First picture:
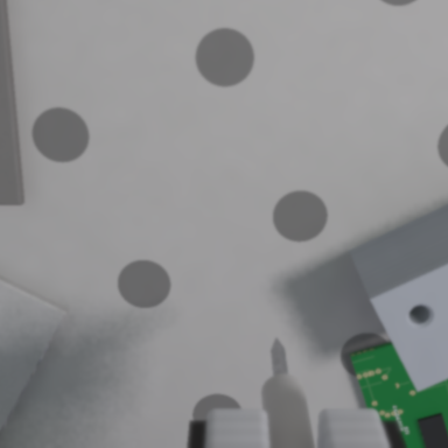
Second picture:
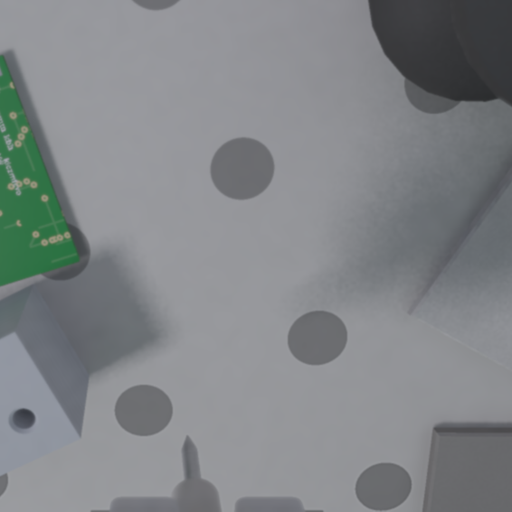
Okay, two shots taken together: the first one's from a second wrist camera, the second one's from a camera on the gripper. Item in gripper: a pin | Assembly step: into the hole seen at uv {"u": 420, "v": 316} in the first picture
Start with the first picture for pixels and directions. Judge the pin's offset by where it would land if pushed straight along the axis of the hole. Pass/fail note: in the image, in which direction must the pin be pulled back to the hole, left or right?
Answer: Right
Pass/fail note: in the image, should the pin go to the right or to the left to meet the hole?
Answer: To the right
